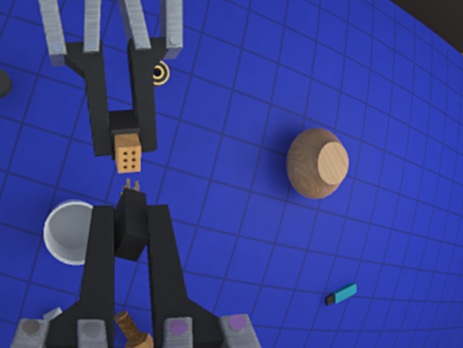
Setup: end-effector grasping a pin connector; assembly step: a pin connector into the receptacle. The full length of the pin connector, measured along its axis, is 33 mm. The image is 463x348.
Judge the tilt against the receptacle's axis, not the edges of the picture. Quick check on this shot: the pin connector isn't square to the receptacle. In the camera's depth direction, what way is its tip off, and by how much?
Away from the camera, 7.1°
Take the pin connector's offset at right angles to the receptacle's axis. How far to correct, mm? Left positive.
-2.7 mm
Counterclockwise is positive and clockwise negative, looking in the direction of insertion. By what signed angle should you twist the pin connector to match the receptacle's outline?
+21.5°
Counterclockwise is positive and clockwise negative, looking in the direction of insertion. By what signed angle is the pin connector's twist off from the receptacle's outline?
-21.5°
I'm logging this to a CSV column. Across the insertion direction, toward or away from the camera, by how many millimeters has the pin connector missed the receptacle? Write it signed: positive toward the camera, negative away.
-3.3
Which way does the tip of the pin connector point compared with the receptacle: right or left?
Right
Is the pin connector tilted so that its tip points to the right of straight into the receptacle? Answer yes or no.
yes
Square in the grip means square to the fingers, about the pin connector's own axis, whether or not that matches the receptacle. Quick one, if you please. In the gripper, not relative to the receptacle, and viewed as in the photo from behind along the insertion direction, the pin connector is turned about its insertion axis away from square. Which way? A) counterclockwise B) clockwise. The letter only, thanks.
B
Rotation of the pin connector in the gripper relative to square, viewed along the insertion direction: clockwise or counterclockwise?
Clockwise
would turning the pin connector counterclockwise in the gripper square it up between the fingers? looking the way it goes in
yes
